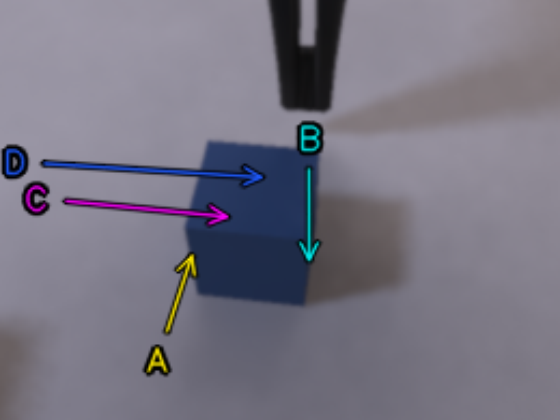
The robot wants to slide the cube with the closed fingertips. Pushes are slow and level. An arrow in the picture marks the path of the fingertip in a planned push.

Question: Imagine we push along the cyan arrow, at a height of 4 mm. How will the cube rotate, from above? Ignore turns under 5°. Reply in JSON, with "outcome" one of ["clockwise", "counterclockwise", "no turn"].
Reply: {"outcome": "clockwise"}
